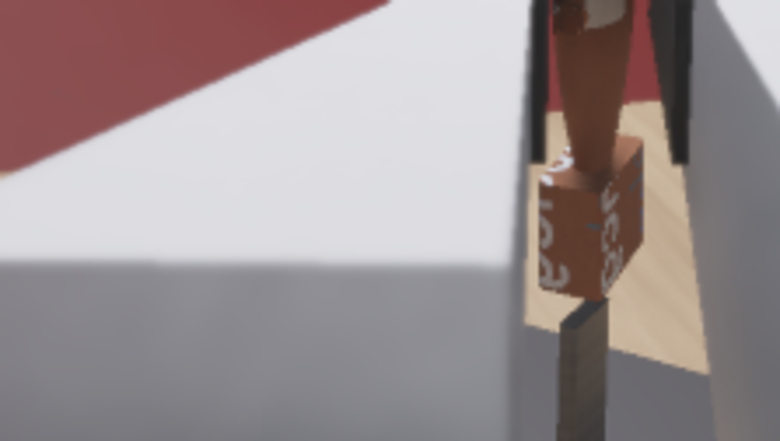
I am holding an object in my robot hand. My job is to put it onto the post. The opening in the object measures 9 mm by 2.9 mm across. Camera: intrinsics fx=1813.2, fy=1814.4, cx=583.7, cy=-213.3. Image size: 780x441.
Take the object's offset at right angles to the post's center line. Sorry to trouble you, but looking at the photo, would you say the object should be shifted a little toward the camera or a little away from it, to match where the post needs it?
toward
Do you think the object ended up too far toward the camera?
No
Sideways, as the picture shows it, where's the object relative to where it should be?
Too far right
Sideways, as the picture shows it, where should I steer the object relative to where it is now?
Further left
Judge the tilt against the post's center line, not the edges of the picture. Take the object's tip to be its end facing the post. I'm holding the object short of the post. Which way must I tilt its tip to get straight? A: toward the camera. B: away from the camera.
A
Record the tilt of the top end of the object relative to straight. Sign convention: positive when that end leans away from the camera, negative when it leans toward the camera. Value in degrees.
-5.1°
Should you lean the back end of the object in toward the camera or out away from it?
away
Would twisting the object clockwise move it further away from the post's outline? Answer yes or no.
No
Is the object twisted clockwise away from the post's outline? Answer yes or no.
No
